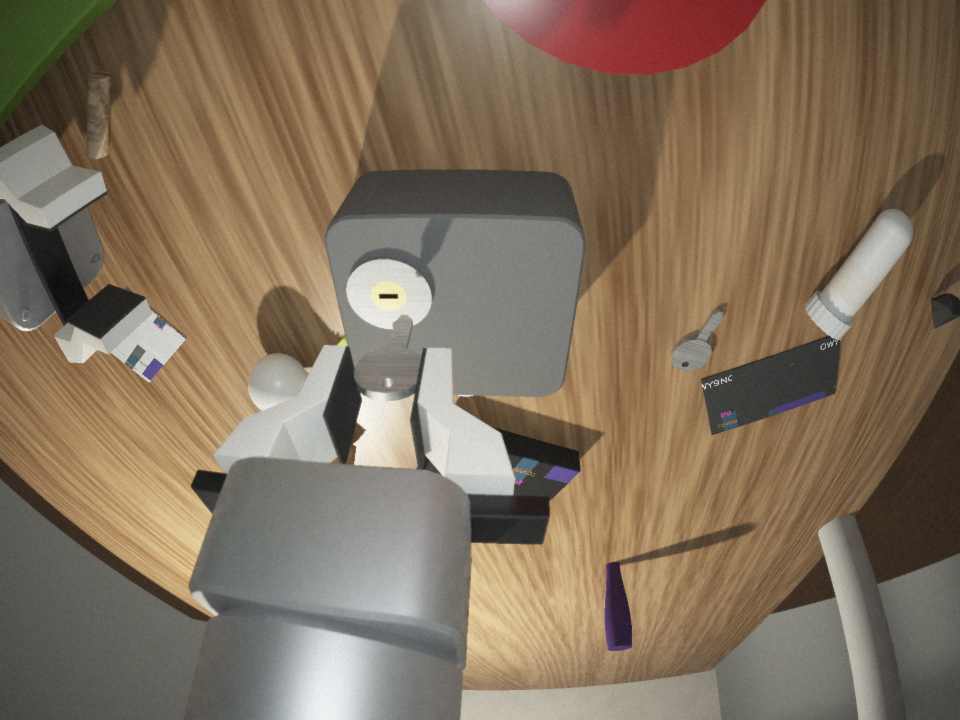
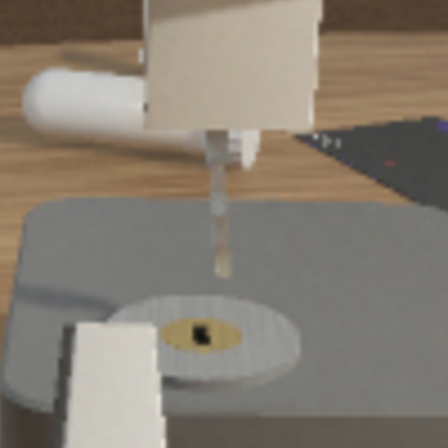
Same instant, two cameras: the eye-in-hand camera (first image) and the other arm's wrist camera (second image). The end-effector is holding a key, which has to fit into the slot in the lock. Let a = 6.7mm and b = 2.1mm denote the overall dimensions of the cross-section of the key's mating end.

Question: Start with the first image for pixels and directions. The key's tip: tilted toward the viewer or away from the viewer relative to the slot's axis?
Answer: Away

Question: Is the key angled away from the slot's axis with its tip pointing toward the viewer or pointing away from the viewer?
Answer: Away

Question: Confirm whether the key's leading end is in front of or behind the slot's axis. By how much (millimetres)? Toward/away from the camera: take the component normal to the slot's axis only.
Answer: Behind, 1 mm

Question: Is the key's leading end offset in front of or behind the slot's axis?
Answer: Behind

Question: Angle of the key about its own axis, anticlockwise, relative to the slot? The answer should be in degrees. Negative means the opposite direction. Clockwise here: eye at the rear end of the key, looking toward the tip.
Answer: 0

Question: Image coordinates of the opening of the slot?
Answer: x=388, y=296

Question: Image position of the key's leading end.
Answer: x=404, y=317

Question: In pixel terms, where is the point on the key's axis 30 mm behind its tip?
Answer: x=389, y=374

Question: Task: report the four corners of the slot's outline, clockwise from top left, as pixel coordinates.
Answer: x=378, y=293, x=398, y=293, x=398, y=299, x=379, y=298

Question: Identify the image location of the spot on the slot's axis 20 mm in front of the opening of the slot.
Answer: x=377, y=333

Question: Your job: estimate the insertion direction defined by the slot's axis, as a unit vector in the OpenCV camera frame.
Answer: [0.04, -0.69, 0.72]

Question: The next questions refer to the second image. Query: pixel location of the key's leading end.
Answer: x=223, y=274

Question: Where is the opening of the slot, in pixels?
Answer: x=201, y=334

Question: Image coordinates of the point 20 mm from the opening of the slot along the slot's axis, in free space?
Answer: x=205, y=211

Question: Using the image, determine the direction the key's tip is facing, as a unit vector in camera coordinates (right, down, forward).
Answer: [0.07, 0.90, 0.42]

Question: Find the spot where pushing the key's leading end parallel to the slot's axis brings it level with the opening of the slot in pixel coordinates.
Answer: x=221, y=317

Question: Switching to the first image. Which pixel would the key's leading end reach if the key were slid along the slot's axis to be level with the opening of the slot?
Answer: x=407, y=304

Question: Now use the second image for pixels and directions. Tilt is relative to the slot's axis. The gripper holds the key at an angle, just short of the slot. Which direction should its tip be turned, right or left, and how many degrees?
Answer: Left, 5 degrees

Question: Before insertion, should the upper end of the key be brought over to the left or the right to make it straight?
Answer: right
